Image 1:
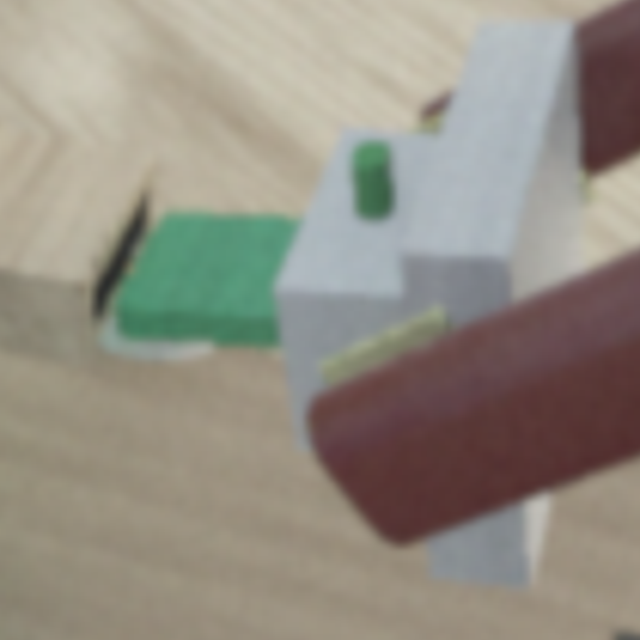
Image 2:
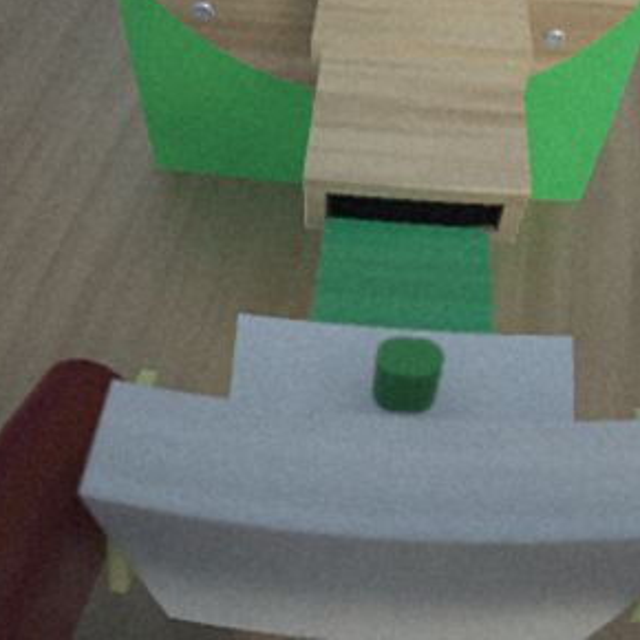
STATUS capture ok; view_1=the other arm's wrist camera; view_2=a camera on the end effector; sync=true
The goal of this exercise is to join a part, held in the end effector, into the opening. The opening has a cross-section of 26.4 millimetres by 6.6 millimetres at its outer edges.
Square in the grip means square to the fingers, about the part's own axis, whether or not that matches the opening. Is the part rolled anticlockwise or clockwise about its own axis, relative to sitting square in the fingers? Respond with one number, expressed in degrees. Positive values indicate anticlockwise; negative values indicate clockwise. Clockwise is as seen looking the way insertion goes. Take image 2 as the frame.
3

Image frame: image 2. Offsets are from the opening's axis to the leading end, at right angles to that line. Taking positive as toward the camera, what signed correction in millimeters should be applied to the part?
+1.6 mm

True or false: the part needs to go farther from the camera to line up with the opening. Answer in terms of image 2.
False

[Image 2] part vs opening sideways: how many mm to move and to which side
1.2 mm, right

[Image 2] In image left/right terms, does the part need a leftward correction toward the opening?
No

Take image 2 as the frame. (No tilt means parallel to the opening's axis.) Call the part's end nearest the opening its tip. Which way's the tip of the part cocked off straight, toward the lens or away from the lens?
Away

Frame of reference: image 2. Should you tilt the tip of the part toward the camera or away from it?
toward
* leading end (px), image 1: [140, 272]
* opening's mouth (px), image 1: [121, 255]
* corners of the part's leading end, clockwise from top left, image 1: [161, 212], [166, 241], [117, 335], [111, 305]
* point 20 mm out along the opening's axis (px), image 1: [256, 278]
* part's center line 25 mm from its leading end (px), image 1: [308, 281]
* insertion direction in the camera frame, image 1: [-0.93, -0.15, 0.33]
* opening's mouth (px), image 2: [414, 213]
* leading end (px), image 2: [405, 234]
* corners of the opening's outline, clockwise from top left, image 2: [330, 195], [500, 206], [493, 229], [329, 218]
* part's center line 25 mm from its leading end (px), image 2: [399, 371]
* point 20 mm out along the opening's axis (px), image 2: [409, 327]
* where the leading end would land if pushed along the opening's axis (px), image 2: [406, 218]
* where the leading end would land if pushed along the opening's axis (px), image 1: [120, 269]

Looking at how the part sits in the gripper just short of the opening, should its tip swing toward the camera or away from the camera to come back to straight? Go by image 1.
Its tip should swing 5° toward the camera.

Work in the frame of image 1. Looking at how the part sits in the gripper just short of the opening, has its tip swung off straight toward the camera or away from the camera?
Its tip has swung 5° away from the camera.

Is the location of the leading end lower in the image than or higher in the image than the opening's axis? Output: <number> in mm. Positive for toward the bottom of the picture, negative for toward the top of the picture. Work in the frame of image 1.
1.9

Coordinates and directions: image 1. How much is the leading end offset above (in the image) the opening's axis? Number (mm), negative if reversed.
-1.9
